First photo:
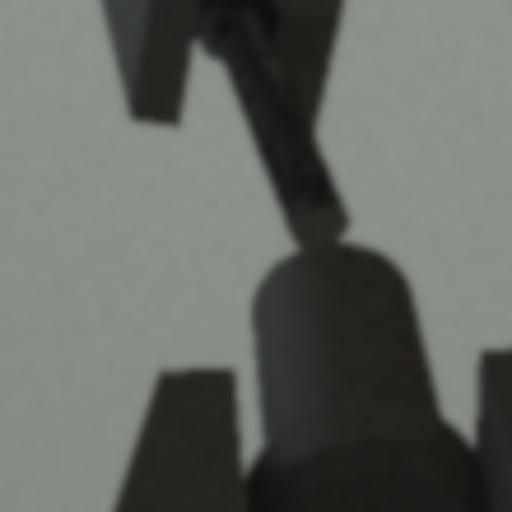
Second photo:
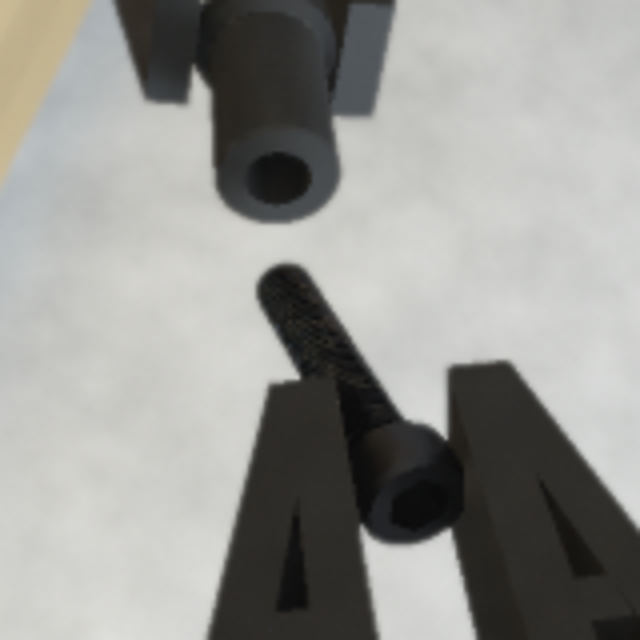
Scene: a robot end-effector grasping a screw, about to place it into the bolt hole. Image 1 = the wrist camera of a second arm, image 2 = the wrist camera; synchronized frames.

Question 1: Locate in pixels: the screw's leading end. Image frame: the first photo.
[321, 229]

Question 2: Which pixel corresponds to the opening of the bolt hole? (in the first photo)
[332, 306]

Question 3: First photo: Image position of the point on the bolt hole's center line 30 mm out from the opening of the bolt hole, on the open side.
[300, 111]

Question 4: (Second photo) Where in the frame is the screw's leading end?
[282, 286]

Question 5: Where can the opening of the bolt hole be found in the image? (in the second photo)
[278, 179]

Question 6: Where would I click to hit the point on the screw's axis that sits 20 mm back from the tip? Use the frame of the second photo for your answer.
[365, 420]

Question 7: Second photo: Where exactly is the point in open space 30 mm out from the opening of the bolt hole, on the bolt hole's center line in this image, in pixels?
[305, 431]

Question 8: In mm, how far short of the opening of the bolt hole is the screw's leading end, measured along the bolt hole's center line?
12.7 mm

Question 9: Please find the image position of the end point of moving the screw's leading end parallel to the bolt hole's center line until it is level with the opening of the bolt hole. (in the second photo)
[272, 190]

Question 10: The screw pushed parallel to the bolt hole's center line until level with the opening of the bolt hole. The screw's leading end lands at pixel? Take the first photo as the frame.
[336, 322]

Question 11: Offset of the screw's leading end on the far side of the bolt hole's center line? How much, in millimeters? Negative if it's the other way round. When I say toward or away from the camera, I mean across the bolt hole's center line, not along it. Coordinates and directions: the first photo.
1.4

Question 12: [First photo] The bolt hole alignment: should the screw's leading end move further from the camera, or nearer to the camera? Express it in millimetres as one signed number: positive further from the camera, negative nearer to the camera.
-1.4

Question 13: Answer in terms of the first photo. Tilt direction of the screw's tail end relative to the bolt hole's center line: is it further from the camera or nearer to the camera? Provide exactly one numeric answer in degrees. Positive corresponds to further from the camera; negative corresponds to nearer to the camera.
-15

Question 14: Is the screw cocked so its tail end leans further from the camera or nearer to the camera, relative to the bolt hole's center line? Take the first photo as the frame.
nearer

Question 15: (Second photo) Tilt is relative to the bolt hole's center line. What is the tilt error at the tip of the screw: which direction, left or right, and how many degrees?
Left, 14°
